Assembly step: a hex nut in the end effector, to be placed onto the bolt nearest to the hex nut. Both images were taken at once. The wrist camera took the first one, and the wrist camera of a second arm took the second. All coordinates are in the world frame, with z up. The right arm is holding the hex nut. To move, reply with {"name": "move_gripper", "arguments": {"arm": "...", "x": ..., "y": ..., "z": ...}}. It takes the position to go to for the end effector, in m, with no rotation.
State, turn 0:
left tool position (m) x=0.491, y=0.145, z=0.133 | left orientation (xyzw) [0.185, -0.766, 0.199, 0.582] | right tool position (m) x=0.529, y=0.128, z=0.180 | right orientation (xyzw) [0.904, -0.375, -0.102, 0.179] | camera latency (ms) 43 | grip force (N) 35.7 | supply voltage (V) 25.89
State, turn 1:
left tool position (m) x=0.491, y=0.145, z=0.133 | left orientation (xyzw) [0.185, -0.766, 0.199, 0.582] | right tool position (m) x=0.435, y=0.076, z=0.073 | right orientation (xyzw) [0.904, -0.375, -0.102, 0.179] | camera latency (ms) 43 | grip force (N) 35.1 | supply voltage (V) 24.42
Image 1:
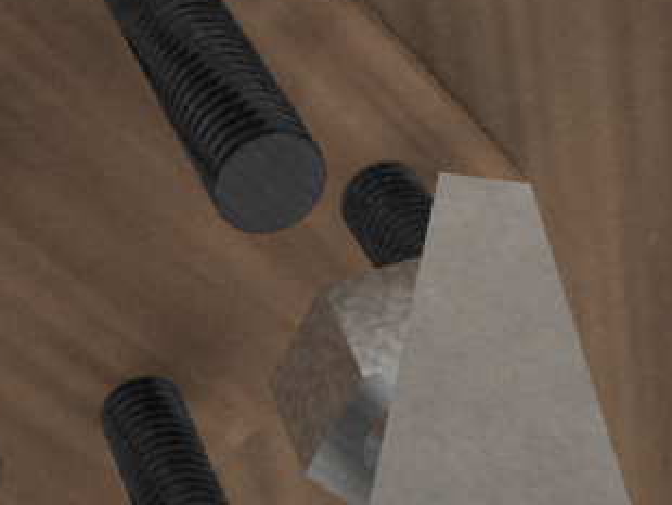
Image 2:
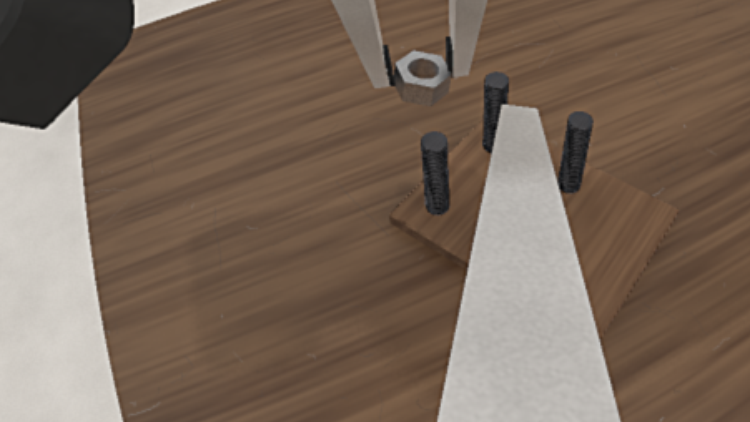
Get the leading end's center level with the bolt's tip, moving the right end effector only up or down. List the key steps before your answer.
Now at x=0.435, y=0.076, z=0.073
Move by x=0.000, y=0.000, z=-0.026
x: 0.435 + 0.000 = 0.435
y: 0.076 + 0.000 = 0.076
z: 0.073 - 0.026 = 0.047
Final answer: {"name": "move_gripper", "arguments": {"arm": "right", "x": 0.435, "y": 0.076, "z": 0.047}}

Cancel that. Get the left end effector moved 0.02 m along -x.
{"name": "move_gripper", "arguments": {"arm": "left", "x": 0.471, "y": 0.145, "z": 0.133}}

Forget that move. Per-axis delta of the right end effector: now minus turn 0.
x=-0.094, y=-0.052, z=-0.107
